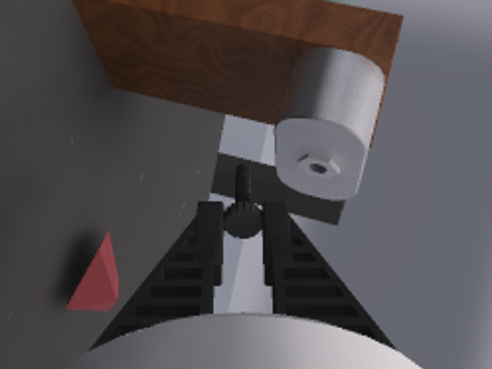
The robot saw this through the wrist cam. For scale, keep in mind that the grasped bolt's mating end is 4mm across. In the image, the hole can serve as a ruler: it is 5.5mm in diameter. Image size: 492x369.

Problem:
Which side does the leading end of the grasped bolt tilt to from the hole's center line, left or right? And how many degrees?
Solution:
left, 13 degrees
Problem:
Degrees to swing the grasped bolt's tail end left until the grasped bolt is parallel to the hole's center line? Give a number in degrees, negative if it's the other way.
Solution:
13
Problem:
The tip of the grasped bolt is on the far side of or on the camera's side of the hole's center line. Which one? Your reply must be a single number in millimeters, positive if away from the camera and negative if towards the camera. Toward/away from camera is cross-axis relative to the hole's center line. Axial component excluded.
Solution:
-8.5
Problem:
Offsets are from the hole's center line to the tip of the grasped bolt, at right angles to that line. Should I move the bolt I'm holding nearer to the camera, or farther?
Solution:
I should move it farther.
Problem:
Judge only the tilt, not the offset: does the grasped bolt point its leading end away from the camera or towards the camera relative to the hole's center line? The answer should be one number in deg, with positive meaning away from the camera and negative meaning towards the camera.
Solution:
30
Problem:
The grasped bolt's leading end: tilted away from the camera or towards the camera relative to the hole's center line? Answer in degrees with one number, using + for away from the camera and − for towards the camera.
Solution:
30
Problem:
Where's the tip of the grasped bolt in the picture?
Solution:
(243, 169)
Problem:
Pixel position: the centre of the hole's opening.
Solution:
(317, 168)
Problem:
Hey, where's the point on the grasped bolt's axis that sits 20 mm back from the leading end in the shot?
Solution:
(243, 219)
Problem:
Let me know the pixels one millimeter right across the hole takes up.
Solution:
3.5
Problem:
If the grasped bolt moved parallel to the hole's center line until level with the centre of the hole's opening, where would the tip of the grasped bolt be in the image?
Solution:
(254, 134)
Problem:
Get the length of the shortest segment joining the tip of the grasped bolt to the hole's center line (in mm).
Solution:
21.3 mm
